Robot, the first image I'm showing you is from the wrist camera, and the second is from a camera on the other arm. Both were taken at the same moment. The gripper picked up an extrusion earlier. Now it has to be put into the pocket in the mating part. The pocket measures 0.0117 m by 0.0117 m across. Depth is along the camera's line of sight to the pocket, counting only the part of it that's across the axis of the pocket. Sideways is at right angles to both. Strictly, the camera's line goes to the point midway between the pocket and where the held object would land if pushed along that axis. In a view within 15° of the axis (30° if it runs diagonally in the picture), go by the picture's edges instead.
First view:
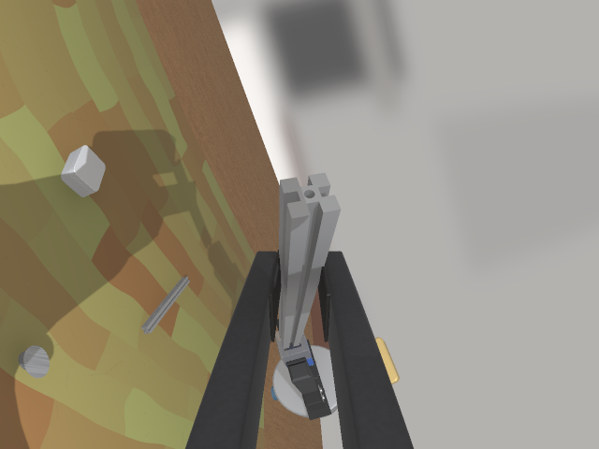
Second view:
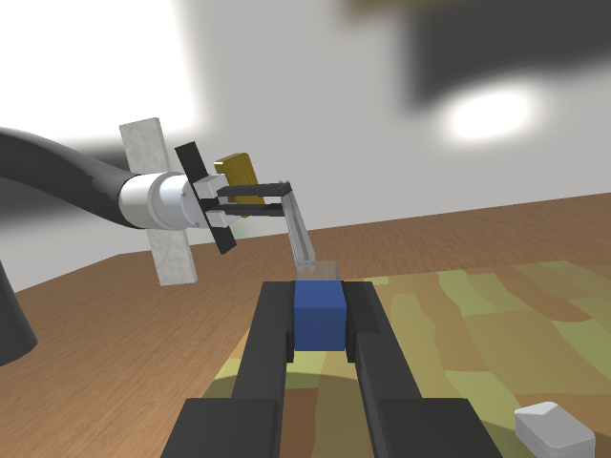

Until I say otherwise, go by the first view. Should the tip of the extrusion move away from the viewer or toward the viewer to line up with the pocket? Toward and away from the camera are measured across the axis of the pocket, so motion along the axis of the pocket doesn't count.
away
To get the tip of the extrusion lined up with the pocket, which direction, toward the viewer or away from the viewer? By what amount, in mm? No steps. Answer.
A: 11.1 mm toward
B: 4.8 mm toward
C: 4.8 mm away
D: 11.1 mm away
C
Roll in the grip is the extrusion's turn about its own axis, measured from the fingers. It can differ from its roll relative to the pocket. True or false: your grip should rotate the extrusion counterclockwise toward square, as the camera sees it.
False
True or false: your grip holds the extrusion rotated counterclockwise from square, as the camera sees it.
True
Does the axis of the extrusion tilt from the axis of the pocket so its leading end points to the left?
yes
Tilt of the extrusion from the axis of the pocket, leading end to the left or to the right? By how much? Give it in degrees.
left, 7°
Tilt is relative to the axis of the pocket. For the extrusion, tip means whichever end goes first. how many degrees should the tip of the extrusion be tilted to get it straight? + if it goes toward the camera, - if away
+10°
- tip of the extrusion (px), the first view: [289, 339]
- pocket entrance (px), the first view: [290, 340]
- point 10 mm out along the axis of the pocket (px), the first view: [288, 336]
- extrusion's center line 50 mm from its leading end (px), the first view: [292, 317]
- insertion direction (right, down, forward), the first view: [0.13, 0.63, 0.76]
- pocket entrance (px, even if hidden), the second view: [316, 278]
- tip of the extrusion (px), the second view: [306, 263]
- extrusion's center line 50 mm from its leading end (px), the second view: [295, 225]
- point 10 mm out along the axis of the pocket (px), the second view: [315, 269]
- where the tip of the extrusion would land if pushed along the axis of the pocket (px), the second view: [306, 277]
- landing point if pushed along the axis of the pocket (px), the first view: [293, 347]
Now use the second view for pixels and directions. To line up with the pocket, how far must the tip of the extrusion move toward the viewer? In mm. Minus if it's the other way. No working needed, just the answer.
-0.6
